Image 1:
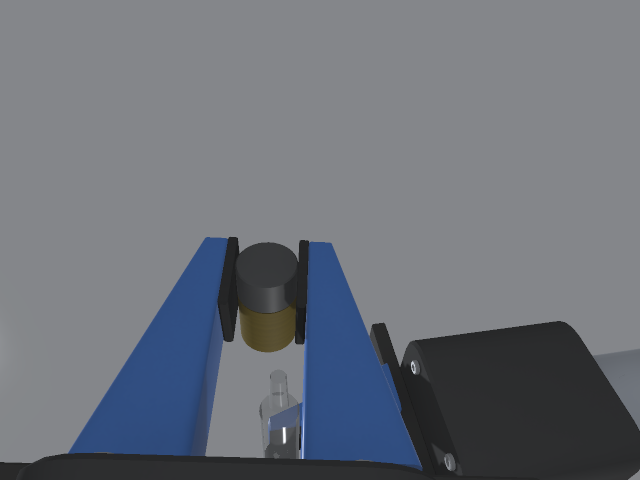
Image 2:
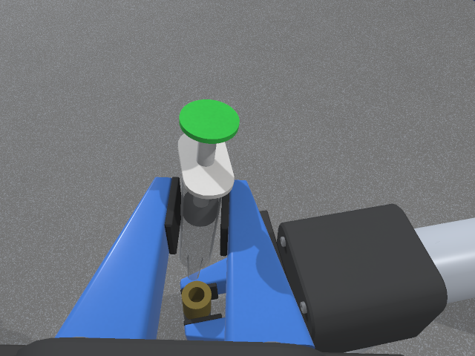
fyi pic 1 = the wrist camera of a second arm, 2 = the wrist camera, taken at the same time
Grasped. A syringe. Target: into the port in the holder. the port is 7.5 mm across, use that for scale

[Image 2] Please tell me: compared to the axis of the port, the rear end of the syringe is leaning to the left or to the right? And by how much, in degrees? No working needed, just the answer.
4° right

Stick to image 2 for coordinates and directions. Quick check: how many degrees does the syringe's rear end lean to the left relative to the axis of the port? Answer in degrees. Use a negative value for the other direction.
-4

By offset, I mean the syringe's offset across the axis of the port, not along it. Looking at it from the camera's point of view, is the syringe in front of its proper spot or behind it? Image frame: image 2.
front

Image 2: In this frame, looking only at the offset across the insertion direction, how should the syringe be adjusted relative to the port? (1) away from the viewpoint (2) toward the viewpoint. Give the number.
1

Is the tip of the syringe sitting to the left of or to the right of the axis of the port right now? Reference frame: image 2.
left

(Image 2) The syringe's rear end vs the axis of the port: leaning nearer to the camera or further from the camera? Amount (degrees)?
1° nearer
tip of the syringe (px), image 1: (278, 376)
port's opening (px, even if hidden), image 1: (268, 329)
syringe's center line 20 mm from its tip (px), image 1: (279, 414)
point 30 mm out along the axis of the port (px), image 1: (270, 390)
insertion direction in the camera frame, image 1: [0.05, -0.72, -0.69]
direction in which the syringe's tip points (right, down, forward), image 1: [0.03, -0.77, -0.64]
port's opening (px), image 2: (196, 294)
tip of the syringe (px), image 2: (193, 275)
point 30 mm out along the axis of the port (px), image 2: (195, 262)
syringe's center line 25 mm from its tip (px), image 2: (196, 243)
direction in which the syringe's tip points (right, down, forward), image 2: [-0.14, 0.65, 0.75]
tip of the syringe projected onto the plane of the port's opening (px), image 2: (194, 299)
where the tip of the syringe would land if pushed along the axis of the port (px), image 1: (278, 325)

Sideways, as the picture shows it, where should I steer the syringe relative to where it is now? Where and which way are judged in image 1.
Further left

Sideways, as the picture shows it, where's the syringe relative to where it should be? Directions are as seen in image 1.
Too far right
